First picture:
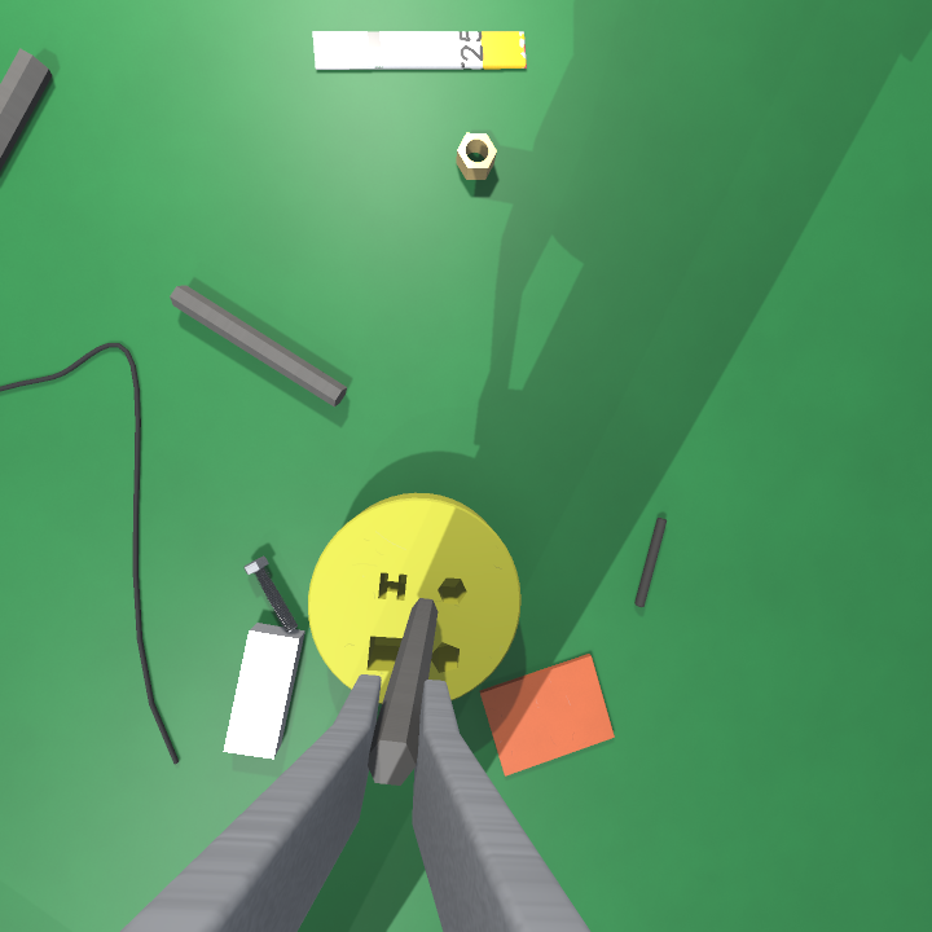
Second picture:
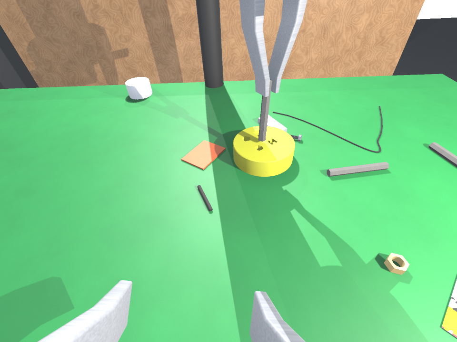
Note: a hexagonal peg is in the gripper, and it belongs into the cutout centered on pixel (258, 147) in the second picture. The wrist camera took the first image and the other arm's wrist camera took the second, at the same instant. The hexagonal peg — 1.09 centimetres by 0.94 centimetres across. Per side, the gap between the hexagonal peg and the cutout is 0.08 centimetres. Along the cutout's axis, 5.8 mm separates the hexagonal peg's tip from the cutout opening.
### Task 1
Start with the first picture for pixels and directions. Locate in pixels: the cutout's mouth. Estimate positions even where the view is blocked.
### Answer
[452, 591]
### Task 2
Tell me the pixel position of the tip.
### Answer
[424, 609]
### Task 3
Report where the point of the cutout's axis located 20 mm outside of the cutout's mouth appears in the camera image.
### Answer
[455, 607]
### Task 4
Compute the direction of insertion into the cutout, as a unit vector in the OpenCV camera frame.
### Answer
[-0.08, -0.02, 1.00]
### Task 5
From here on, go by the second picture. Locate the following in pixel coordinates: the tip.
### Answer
[261, 139]
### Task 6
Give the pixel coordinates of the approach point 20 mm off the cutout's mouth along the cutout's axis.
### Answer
[259, 136]
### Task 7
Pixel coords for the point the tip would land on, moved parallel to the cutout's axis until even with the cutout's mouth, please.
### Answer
[261, 142]
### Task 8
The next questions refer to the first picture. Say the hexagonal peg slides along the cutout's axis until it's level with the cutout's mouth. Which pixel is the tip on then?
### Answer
[425, 604]
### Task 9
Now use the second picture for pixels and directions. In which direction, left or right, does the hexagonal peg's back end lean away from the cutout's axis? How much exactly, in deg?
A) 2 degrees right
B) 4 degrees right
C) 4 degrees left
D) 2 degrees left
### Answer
A
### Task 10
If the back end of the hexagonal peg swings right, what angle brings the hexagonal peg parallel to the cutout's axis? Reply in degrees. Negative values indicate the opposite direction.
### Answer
-2
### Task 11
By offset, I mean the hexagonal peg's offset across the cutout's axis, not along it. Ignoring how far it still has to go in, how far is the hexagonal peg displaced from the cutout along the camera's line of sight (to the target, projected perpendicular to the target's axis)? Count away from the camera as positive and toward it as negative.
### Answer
+12.3 mm
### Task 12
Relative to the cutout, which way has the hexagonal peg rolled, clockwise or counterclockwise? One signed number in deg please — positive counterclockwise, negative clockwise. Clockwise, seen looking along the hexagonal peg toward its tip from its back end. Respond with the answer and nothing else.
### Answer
-1
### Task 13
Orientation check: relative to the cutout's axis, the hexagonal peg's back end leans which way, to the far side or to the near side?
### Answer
far side
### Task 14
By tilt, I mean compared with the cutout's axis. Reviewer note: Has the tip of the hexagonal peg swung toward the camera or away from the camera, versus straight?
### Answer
The tip has swung 4° toward the camera.
